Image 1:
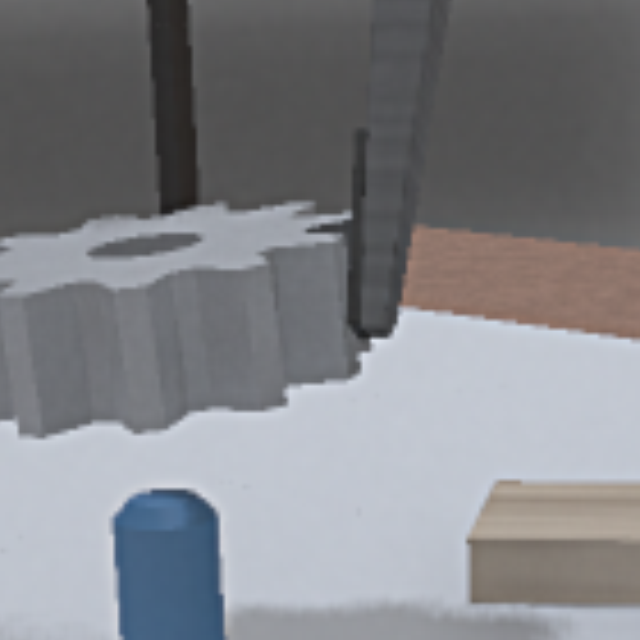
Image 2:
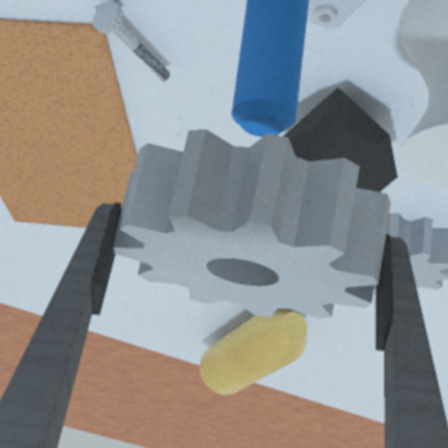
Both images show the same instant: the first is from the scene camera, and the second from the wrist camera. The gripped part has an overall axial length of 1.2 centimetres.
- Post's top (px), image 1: (164, 497)
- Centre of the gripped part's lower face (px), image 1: (163, 378)
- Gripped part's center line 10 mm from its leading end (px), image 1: (148, 269)
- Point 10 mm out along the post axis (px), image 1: (157, 389)
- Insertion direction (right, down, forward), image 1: [0.04, 0.97, 0.25]
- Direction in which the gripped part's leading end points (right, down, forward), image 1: [0.12, 0.96, 0.27]
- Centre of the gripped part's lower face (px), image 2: (258, 194)
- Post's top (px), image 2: (262, 126)
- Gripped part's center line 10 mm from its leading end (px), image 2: (245, 258)
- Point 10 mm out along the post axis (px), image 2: (254, 187)
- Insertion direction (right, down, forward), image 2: [0.14, -0.94, 0.32]
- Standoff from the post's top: 11.0 mm
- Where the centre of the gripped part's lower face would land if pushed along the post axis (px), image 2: (266, 127)
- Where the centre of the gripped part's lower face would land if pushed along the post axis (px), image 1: (171, 497)
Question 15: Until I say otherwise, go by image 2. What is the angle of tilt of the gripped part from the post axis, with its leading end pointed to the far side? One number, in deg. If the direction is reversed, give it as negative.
-2
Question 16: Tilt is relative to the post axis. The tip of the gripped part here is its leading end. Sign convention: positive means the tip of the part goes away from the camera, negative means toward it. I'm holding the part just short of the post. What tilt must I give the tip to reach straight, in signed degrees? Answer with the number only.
2
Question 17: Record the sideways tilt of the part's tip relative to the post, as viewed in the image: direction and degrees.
Right, 4°
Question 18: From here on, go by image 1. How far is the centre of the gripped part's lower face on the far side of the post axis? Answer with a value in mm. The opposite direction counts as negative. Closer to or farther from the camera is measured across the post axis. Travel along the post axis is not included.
-0.1
